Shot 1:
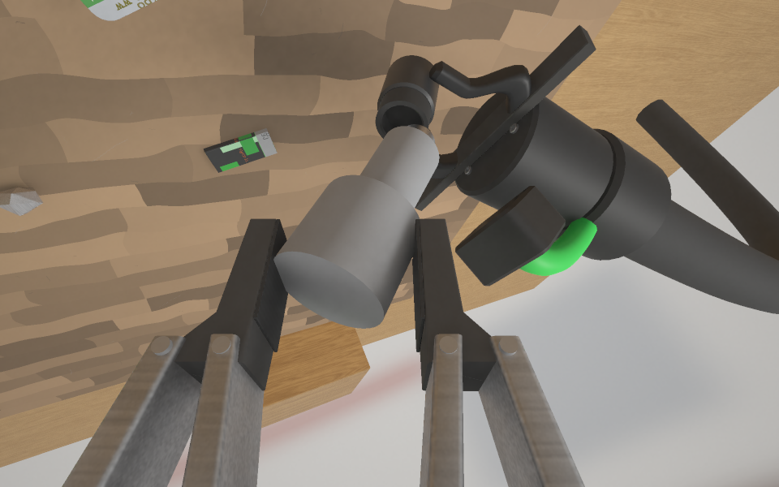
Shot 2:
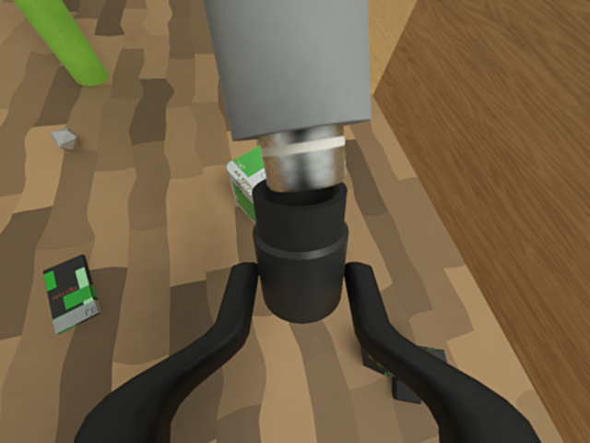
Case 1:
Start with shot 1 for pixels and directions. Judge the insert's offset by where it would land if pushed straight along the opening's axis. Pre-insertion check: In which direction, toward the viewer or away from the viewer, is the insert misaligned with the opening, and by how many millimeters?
Away from the viewer, 1.9 mm
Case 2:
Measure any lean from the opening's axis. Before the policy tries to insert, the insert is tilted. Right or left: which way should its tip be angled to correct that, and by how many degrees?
Left, 13 degrees
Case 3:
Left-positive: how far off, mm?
-8.7 mm
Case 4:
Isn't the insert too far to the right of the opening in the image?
Yes
